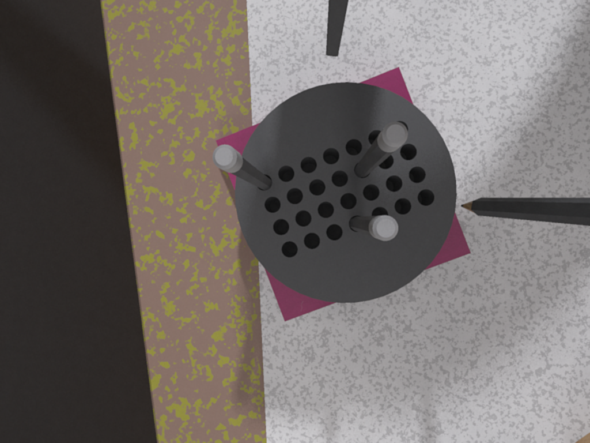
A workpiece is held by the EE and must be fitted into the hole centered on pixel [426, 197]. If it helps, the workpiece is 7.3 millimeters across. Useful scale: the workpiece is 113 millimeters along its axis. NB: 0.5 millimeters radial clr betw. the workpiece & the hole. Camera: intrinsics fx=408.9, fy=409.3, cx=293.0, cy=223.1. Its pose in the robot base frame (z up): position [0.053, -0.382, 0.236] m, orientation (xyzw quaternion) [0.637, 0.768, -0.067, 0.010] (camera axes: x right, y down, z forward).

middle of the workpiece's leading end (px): (461, 205)
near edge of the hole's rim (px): (417, 198)
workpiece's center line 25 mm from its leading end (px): (490, 207)
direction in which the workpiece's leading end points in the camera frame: [-0.03, -0.06, 1.00]
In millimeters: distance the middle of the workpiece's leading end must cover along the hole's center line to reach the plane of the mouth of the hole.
Can't tell exactly from nearly end-on: probably 14 to 36 mm. A side view would help.
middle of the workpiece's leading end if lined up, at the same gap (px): (439, 195)
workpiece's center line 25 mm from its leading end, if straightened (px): (484, 203)
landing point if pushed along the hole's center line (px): (445, 207)
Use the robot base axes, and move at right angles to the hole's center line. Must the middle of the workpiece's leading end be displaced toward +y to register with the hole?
no
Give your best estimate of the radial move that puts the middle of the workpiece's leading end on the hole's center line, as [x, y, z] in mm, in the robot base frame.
[-2.9, -10.1, 0.9]
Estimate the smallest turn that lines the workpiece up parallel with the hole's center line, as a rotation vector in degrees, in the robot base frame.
[6, -2, 0]
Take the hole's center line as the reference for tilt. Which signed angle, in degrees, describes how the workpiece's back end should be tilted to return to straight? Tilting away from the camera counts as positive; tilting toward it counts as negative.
-5°
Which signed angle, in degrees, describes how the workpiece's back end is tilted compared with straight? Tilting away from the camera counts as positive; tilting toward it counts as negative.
+5°
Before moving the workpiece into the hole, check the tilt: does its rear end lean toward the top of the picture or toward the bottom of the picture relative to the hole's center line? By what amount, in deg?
4 degrees down
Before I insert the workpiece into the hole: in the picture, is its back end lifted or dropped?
Dropped
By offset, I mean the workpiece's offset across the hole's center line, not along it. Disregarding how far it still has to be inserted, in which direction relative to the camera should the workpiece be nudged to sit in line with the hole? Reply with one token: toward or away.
toward
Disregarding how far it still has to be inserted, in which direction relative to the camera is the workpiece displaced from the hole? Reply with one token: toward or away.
away
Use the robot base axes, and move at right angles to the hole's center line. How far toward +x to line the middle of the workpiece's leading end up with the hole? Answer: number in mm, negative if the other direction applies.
-3
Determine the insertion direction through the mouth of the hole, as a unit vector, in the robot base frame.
[-0.09, -0.06, -0.99]
